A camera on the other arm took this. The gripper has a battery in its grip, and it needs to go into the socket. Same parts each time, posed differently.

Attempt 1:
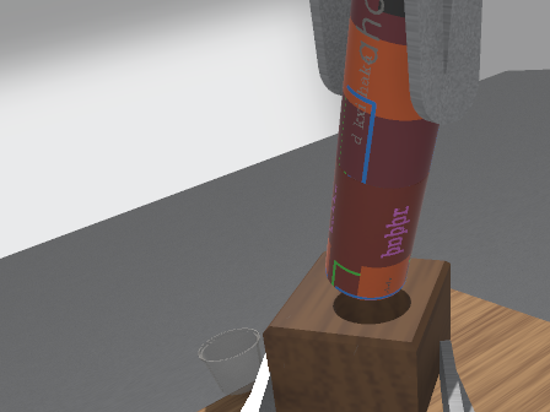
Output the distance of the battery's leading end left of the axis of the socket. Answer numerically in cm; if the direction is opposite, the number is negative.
0.1

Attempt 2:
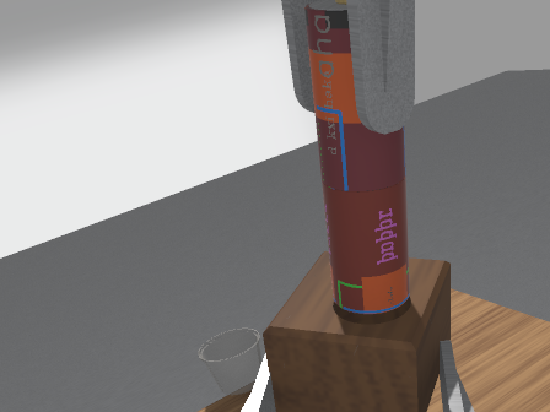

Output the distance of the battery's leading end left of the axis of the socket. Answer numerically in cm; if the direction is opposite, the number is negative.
0.0

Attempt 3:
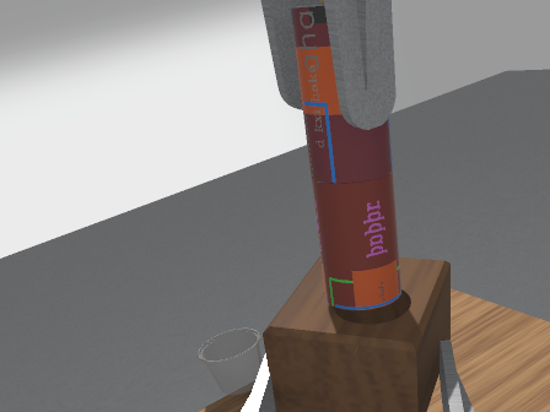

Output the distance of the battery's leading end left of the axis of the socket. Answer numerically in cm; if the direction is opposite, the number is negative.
0.2
